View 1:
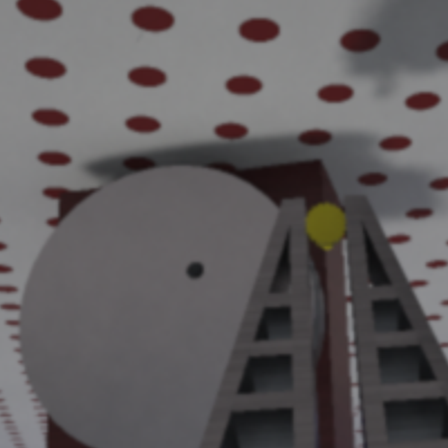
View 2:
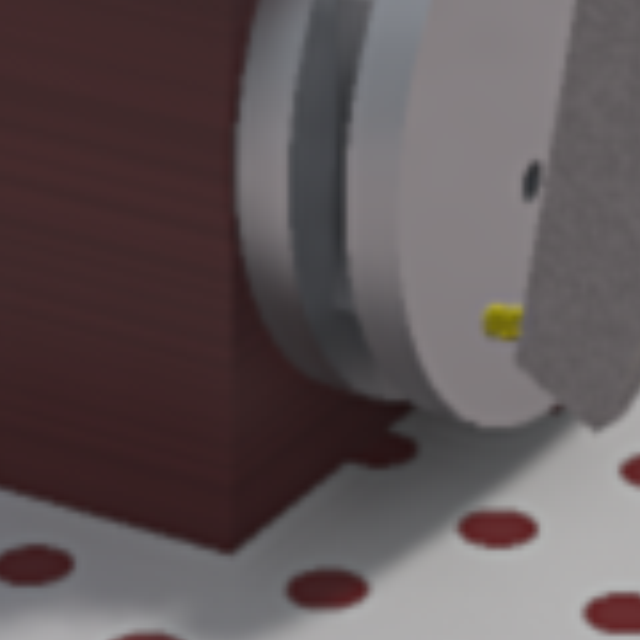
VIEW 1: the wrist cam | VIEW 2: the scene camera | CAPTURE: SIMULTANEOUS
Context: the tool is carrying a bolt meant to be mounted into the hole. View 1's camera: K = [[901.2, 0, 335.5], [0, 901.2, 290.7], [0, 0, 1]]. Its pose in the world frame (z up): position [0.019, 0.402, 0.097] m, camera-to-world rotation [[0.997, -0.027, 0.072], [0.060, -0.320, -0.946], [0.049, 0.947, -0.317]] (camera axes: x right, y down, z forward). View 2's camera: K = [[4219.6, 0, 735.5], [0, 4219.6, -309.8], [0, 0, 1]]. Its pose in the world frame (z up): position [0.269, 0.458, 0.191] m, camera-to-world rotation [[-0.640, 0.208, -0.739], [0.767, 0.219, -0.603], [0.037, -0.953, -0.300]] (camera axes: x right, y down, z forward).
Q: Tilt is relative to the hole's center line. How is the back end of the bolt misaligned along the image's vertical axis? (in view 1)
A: Tilted down
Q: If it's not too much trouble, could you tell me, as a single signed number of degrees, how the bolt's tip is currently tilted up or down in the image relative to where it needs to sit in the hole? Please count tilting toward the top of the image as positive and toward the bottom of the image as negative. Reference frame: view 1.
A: +11°
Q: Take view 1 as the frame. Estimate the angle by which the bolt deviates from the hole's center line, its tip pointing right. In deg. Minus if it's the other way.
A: -10
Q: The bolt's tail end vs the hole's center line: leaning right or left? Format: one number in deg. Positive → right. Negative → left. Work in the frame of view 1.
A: +10
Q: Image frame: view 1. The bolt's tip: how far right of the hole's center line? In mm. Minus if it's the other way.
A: +31.1
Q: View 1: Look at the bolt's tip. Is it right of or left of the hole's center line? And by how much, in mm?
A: Right, 31.1 mm
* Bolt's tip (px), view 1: (327, 242)
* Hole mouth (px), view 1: (195, 270)
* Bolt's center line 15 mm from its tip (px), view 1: (326, 227)
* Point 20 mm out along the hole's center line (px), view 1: (160, 236)
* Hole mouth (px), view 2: (532, 182)
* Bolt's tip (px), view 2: (491, 321)
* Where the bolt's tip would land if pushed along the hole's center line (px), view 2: (358, 287)
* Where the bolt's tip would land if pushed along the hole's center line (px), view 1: (339, 264)
